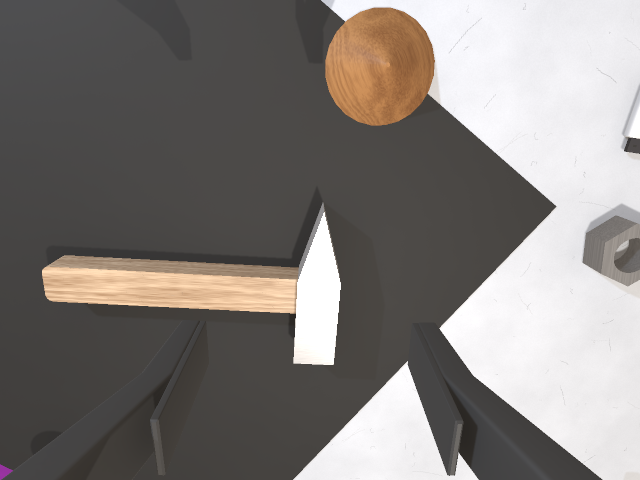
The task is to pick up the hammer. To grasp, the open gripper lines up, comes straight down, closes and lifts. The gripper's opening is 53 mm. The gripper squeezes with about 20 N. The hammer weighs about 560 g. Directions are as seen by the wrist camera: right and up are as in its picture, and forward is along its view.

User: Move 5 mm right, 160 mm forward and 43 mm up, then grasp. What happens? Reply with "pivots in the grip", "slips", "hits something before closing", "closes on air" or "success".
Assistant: pivots in the grip

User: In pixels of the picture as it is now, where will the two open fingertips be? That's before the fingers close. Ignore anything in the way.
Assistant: (282, 215) and (364, 216)

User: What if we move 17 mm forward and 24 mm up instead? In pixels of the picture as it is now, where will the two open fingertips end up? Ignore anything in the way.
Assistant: (223, 248) and (397, 250)

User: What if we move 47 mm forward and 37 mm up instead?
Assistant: (241, 213) and (382, 216)

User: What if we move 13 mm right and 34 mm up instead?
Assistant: (258, 214) and (459, 217)

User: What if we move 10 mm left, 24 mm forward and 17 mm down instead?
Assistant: (198, 378) and (363, 379)
